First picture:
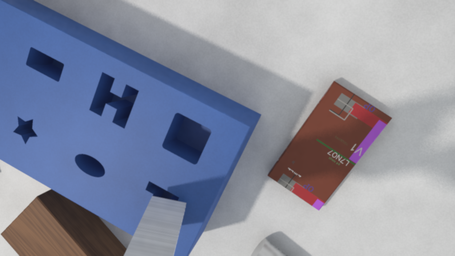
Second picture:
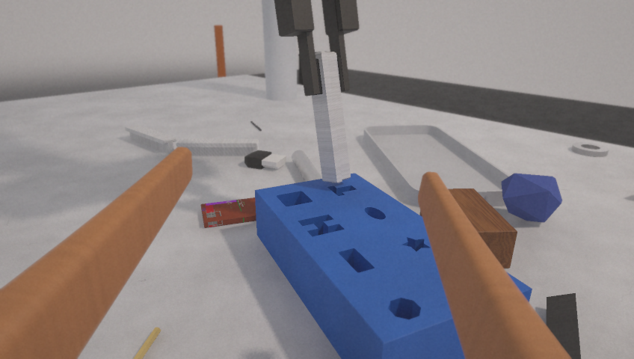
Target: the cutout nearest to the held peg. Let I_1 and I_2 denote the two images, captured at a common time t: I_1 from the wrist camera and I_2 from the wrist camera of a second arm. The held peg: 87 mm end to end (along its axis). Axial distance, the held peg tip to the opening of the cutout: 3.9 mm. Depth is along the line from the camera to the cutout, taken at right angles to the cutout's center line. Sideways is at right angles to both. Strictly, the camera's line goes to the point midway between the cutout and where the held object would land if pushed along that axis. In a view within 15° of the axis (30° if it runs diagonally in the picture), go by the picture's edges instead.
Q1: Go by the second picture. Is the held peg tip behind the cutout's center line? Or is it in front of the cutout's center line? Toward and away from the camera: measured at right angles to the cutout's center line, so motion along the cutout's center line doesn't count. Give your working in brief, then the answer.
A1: The second picture: tip at [338, 180], cutout at [343, 189]
The first picture: tip at [166, 213], cutout at [157, 203]
Let g be the gap along the axis, d the offset away from the second picture's camera, and s the offset to the right in the second picture
s ≈ -3.3 mm
In the second picture it looks 5.9 mm out along the axis: 0.92 g + 0.4 d = 5.9
In the first picture it looks 6.4 mm across the axis (down is positive): 0.99 d - 0.16 s = 6.4
Solving: g = 3.8 mm, d = 5.9 mm
=> behind

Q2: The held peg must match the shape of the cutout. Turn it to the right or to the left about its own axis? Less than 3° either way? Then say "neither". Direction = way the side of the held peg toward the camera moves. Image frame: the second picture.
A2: left

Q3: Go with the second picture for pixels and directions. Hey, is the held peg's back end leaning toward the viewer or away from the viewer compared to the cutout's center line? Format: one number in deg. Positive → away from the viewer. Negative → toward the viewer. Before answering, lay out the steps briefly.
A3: If it were straight, the held peg would be seen about 68° from end-on
It's seen about 78° from end-on
Its back end leans 78 - 68 = 10° away from the viewer, so its tip points toward the viewer
=> +10

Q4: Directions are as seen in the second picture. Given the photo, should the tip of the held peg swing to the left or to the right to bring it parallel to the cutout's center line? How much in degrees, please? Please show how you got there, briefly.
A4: Tip at [338, 180]
50 mm back along its center line: [330, 108]
If it were straight, that would be at [341, 109]
The difference has a component of 11.2 px to the left
At about 1.51 px/mm, that's 11.2 / 1.51 = 7.4 mm
Its back end leans asin(7.4 / 50) = 9° that way, so its tip points to the right
=> left, 9°

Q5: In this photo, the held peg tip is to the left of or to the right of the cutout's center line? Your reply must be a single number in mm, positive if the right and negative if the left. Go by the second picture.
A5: -3.3

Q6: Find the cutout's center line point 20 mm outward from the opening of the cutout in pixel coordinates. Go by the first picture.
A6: [138, 221]

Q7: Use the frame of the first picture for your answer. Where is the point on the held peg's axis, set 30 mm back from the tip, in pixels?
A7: [154, 250]

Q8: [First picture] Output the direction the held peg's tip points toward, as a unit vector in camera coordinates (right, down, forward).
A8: [0.00, -0.25, 0.97]

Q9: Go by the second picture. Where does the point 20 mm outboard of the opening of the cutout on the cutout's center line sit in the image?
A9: [344, 161]

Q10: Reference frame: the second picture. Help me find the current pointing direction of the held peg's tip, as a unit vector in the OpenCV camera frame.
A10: [0.13, 0.97, 0.18]

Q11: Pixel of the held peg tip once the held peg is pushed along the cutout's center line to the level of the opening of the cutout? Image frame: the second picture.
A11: [338, 185]

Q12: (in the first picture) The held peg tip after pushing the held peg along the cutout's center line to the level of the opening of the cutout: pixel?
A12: [169, 210]
